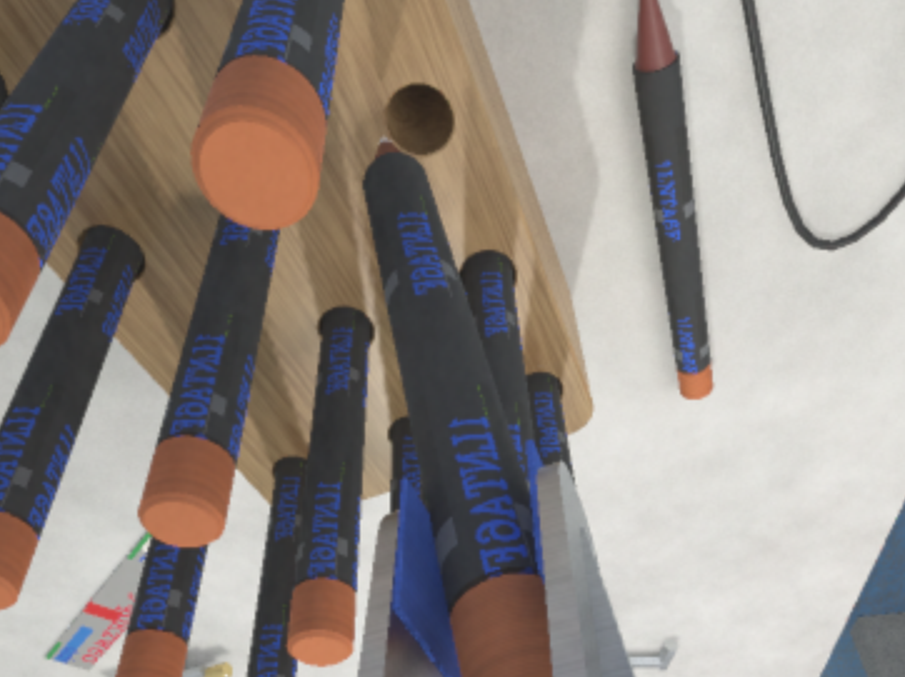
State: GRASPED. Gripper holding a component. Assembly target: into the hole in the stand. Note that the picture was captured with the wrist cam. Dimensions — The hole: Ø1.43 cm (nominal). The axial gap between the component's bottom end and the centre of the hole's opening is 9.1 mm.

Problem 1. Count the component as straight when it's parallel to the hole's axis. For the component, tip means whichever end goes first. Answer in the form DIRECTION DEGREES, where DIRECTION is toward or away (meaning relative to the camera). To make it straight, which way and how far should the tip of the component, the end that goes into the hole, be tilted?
toward 4
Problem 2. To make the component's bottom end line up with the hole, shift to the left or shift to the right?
right
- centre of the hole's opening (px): (419, 121)
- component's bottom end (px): (383, 139)
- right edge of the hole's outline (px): (453, 124)
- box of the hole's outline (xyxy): [385, 84, 453, 155]
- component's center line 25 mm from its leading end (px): (398, 194)
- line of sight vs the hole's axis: 23°
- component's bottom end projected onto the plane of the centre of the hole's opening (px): (384, 119)
